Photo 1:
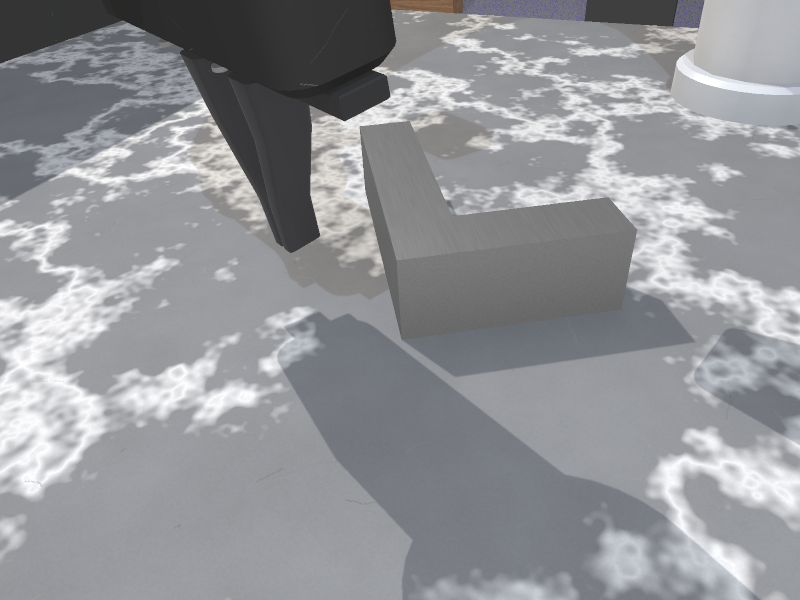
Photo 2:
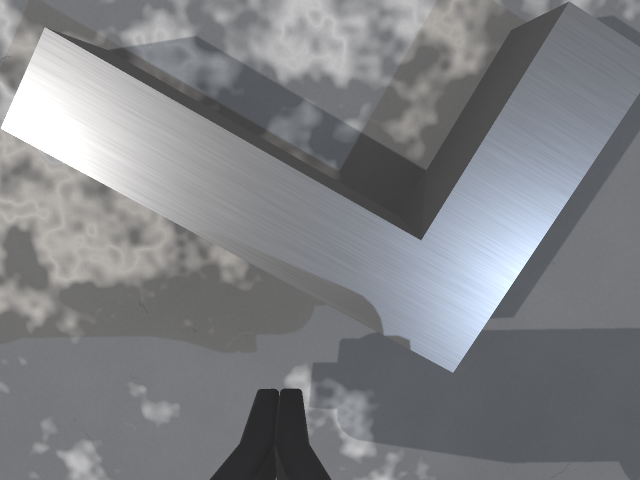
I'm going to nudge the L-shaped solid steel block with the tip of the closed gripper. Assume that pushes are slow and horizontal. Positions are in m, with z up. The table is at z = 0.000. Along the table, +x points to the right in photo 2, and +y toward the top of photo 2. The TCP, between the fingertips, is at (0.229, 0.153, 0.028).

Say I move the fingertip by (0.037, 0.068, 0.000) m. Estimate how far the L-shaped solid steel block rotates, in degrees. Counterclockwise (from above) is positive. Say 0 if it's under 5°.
37
